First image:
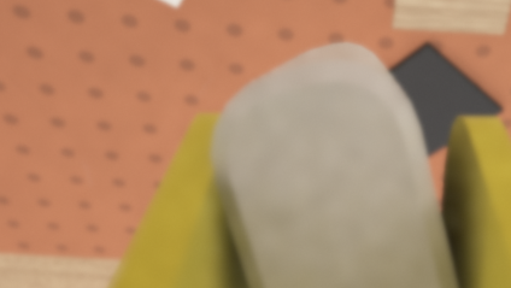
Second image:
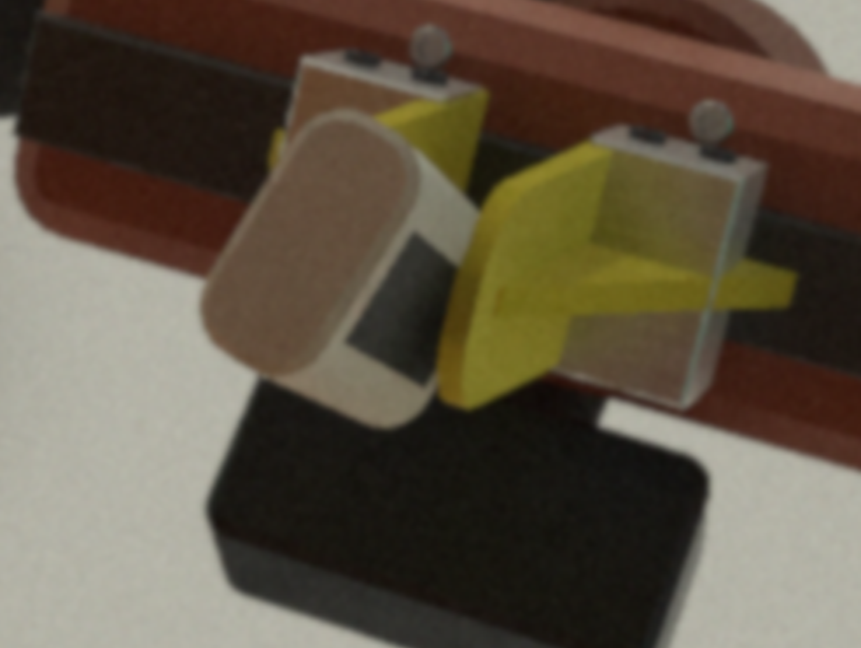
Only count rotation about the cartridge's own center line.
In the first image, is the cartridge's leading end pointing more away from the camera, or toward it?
Away
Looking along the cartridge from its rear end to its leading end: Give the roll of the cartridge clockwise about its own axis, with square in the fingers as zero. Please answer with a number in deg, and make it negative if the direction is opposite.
-15
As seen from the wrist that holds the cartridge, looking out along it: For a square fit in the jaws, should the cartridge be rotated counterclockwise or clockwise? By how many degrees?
Clockwise, 15 degrees
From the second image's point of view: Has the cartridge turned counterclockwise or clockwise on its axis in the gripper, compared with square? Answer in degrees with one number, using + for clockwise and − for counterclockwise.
15
